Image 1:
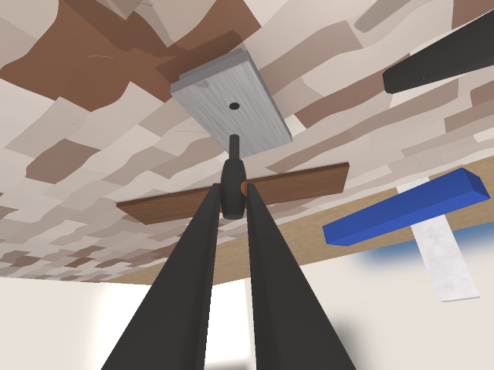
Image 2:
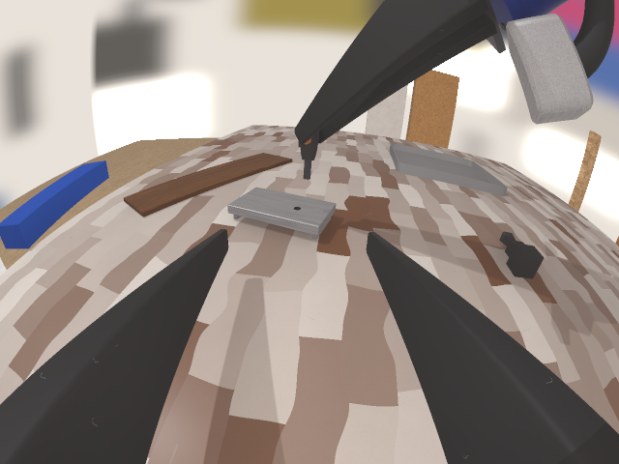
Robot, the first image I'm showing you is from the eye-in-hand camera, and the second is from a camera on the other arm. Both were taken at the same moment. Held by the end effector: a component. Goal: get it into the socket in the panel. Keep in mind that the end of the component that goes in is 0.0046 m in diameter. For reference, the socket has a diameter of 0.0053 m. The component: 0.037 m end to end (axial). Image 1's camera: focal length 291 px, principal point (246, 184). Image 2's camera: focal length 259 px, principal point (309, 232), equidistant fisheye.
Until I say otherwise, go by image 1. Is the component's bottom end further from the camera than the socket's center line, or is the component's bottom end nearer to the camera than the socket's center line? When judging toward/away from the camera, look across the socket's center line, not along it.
Nearer
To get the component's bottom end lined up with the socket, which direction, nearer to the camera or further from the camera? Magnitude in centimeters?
Further, 0.58 cm
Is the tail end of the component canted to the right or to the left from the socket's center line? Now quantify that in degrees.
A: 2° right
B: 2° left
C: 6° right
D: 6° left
D
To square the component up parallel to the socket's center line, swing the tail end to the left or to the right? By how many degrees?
Right, 6°
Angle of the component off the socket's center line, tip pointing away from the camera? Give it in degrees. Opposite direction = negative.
-5
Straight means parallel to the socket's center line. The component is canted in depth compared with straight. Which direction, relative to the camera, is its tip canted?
Toward the camera
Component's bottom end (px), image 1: (234, 136)
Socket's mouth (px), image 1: (234, 106)
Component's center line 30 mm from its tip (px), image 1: (233, 201)
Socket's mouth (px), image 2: (297, 208)
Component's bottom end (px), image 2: (306, 178)
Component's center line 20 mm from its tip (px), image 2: (308, 147)
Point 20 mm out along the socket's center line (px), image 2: (298, 180)
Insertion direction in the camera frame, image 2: [-0.06, 0.86, 0.51]
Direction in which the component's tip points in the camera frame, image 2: [-0.07, 0.92, 0.39]
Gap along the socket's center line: 2.28 cm
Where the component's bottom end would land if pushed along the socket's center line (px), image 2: (304, 210)
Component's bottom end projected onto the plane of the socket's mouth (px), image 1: (230, 98)
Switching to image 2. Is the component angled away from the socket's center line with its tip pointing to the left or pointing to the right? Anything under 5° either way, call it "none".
none
